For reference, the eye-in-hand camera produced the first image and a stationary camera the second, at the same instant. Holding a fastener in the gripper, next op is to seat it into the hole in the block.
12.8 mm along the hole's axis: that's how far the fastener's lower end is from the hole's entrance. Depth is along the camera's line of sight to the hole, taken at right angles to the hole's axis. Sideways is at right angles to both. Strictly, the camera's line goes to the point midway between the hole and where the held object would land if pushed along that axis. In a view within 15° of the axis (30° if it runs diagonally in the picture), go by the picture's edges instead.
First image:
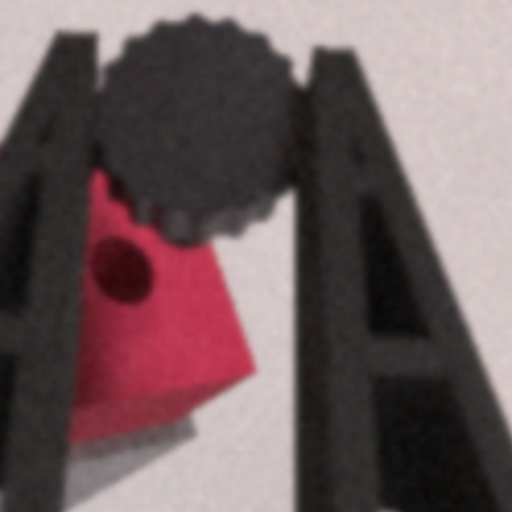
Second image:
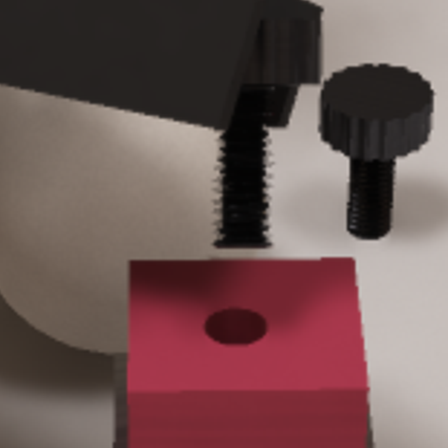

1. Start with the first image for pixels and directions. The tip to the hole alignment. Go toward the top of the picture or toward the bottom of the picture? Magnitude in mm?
Down, 0.3 mm

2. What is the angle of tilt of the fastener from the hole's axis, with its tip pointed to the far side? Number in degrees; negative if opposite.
+29

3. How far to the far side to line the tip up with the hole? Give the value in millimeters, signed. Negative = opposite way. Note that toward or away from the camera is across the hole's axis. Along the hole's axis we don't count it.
-0.8

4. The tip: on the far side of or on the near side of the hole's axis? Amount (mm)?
Far side, 0.8 mm

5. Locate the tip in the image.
[187, 215]

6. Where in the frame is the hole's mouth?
[122, 270]

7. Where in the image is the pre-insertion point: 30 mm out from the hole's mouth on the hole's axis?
[280, 146]

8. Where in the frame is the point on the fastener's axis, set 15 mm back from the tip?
[194, 164]

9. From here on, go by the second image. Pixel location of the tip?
[242, 247]

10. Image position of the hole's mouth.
[235, 326]

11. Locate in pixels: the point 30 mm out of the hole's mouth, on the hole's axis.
[239, 126]

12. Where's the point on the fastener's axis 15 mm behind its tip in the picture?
[243, 126]

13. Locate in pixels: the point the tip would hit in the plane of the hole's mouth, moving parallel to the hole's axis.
[241, 329]

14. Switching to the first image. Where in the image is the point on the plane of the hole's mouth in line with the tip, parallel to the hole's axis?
[125, 263]
